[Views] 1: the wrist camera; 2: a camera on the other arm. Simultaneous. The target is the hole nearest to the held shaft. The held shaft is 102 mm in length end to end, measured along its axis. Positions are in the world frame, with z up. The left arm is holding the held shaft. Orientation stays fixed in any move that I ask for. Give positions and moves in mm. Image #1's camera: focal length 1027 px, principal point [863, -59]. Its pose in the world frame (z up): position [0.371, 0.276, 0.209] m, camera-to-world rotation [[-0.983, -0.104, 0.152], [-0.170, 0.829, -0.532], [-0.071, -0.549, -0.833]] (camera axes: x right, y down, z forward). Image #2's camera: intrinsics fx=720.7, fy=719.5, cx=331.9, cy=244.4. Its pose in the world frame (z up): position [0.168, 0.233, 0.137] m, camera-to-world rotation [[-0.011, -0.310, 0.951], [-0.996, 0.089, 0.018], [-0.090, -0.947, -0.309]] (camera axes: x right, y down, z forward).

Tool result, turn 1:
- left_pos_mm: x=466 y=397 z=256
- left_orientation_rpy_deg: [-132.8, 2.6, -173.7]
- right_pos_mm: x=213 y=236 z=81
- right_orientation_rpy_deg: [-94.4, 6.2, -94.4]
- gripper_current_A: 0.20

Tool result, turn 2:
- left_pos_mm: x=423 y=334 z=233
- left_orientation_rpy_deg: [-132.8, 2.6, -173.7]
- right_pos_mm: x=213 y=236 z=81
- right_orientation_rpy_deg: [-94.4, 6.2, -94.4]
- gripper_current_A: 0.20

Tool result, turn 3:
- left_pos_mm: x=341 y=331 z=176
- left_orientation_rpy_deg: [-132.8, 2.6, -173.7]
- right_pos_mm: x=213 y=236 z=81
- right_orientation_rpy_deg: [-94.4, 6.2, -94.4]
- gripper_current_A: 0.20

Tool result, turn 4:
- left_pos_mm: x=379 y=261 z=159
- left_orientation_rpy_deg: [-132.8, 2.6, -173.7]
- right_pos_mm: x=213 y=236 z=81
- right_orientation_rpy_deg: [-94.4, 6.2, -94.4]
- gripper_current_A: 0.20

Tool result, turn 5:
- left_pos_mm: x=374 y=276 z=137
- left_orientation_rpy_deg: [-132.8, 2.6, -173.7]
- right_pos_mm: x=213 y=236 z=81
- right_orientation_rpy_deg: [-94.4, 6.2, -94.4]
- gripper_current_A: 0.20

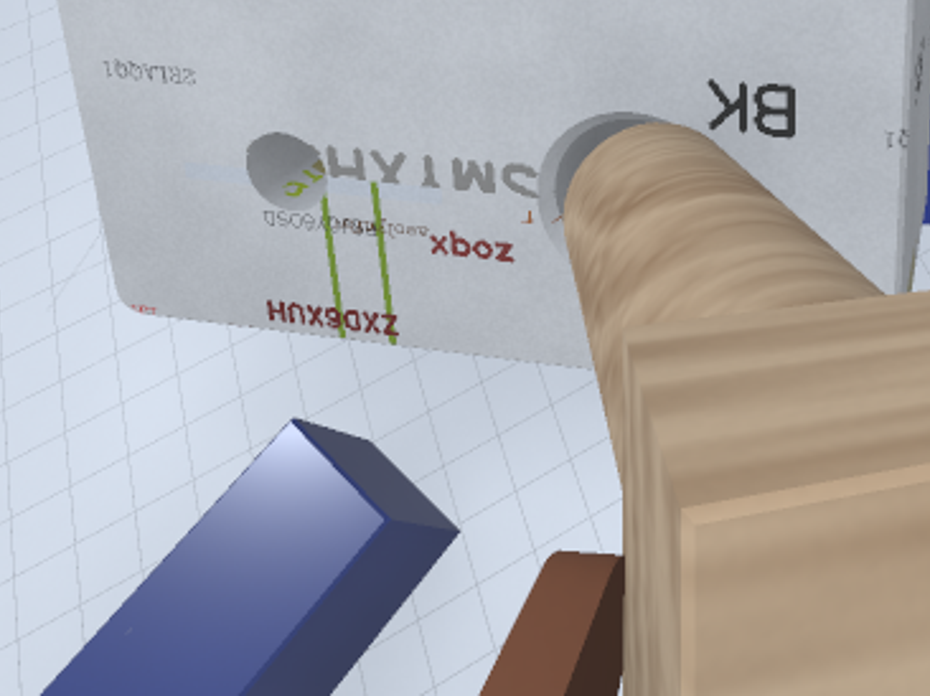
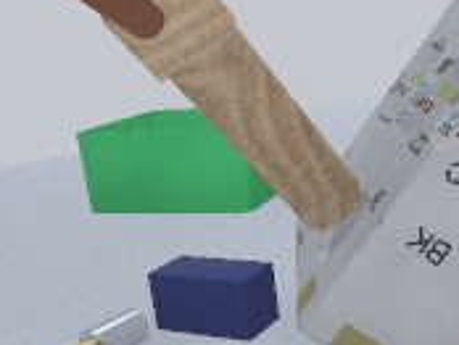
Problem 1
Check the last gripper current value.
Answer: 0.20 A

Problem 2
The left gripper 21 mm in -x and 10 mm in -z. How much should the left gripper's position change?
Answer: x=-21 y=0 z=-10
